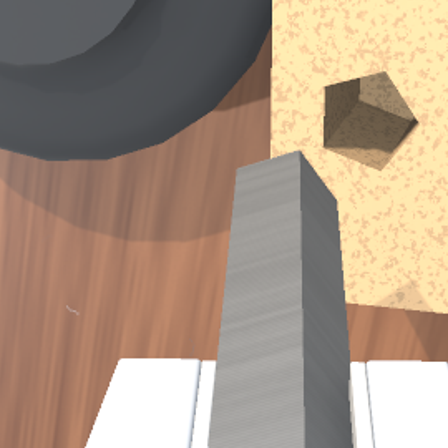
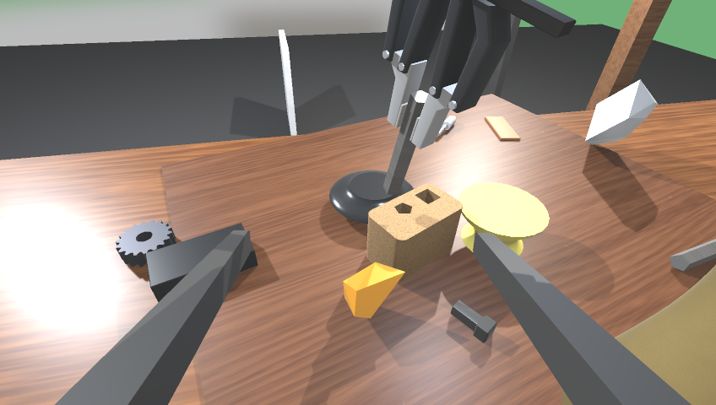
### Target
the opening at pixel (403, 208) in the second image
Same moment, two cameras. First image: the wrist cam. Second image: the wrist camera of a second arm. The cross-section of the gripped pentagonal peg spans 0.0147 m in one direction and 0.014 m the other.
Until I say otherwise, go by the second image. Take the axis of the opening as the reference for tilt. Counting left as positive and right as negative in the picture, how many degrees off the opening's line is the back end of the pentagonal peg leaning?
-9°

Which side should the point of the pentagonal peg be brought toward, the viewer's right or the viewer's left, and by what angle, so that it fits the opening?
The viewer's right, 9°

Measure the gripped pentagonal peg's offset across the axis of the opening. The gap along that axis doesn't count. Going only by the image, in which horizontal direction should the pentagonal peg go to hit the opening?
Rightward

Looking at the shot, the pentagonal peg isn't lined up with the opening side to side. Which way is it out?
Left

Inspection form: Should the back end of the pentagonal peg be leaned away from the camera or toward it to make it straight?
The back end should be leaned 10° away from the camera.

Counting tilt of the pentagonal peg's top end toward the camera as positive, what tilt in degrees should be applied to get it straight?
-10°

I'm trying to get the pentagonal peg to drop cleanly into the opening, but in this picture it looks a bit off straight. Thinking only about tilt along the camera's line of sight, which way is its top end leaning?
Toward the camera
